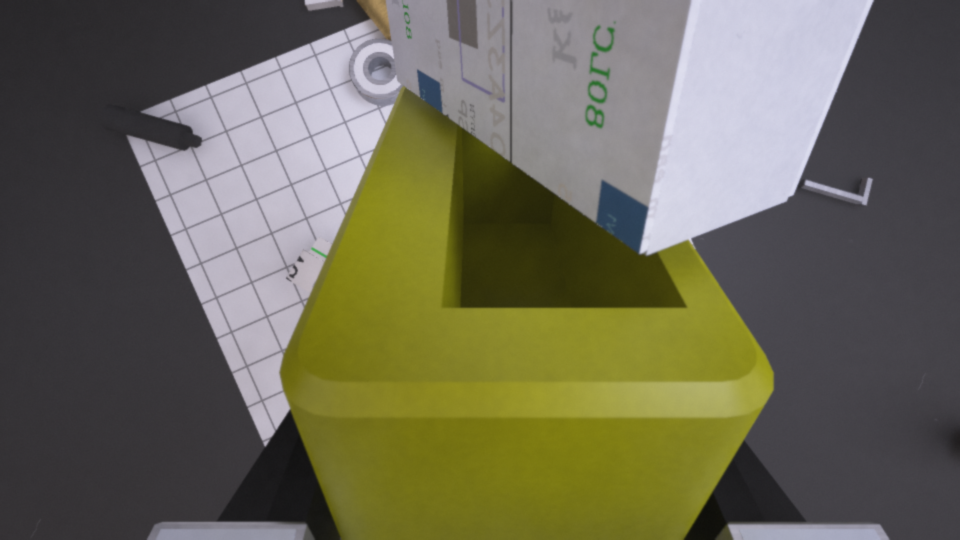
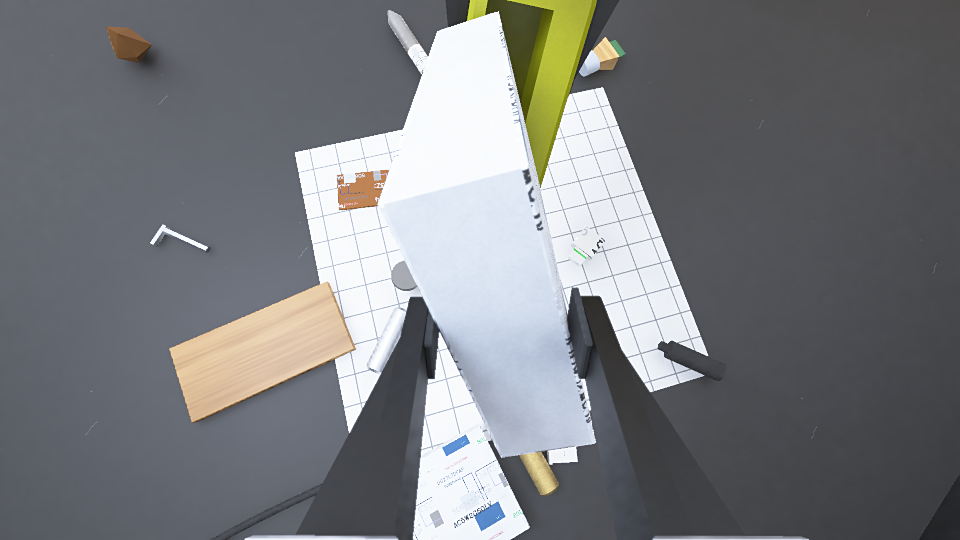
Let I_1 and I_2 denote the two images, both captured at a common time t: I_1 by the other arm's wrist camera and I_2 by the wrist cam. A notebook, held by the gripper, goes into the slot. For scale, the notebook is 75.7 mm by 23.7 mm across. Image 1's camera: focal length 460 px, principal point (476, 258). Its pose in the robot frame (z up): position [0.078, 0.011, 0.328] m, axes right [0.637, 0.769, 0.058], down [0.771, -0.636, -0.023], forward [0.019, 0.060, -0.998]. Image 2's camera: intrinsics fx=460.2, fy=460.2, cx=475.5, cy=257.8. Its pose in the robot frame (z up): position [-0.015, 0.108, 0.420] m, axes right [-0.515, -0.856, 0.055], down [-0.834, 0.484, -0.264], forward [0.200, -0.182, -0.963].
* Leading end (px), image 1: (535, 123)
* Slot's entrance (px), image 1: (529, 152)
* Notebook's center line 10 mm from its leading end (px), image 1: (537, 61)
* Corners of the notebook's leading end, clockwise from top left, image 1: (400, 83), (490, 67), (787, 199), (640, 255)
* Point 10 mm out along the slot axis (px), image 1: (533, 91)
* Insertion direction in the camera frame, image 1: [0.00, 0.80, 0.59]
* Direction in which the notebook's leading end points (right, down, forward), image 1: [0.04, 0.80, 0.59]
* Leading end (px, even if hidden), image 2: (494, 117)
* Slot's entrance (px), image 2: (499, 105)
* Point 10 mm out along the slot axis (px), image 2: (499, 113)
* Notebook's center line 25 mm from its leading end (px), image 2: (495, 141)
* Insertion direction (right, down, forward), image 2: [0.05, -0.60, 0.80]
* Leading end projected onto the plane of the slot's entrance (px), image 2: (494, 115)
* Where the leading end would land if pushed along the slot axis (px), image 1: (534, 142)

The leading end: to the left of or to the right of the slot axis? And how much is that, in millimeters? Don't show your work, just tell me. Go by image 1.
1 mm right

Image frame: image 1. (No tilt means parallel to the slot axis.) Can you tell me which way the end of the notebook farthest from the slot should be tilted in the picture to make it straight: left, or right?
Right

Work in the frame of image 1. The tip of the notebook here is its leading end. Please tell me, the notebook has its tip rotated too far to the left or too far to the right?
Too far to the right.

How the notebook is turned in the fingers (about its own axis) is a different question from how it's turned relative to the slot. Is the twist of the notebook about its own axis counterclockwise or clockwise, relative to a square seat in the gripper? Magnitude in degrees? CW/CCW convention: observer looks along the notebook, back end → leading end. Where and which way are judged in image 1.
16° counterclockwise

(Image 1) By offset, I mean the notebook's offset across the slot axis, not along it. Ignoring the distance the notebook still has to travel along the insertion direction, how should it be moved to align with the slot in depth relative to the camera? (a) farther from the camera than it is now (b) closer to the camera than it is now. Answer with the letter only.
b

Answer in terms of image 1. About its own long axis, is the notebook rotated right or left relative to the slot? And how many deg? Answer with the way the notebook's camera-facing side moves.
27° right

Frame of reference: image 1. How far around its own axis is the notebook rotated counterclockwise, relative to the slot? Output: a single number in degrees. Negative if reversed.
27

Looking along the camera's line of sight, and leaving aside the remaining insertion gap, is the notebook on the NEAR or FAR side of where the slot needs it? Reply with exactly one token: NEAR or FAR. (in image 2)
FAR
